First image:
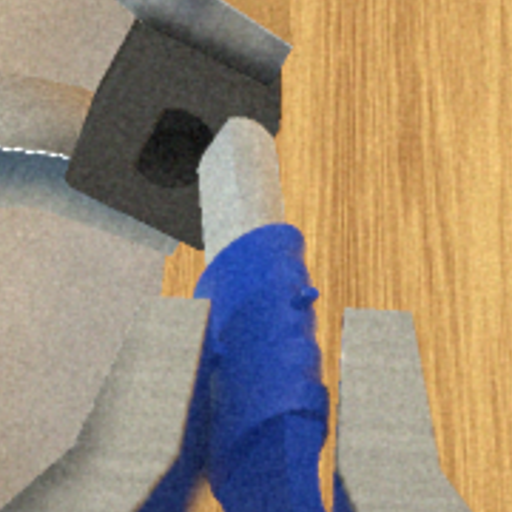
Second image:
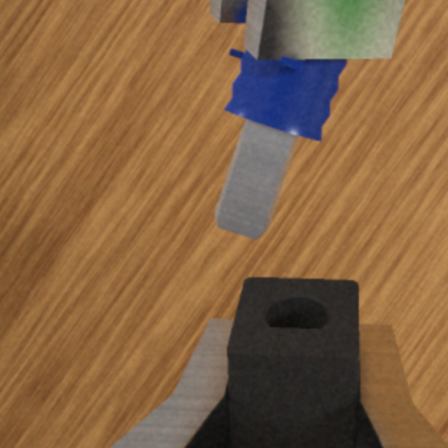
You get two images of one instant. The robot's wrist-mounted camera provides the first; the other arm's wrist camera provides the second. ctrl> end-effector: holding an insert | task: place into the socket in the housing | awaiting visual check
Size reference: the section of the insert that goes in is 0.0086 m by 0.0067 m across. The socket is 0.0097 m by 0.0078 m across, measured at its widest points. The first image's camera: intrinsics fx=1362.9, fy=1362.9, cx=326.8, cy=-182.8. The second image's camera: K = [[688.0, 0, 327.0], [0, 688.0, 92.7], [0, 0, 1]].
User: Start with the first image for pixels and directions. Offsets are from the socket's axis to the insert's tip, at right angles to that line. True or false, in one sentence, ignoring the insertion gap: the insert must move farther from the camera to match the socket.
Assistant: True, it must move farther from the camera.
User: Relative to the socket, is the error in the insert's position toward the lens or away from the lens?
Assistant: Toward the lens
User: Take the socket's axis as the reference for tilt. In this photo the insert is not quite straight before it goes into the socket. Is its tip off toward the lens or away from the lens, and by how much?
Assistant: Toward the lens, 22°
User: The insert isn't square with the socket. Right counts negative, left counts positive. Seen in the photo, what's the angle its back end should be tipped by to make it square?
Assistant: 10°
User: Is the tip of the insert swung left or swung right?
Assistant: It's swung left.
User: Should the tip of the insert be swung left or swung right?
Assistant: It should be swung right.
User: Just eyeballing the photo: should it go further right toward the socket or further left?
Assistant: It should go further left.
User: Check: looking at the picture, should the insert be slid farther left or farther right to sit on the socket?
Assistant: Farther left
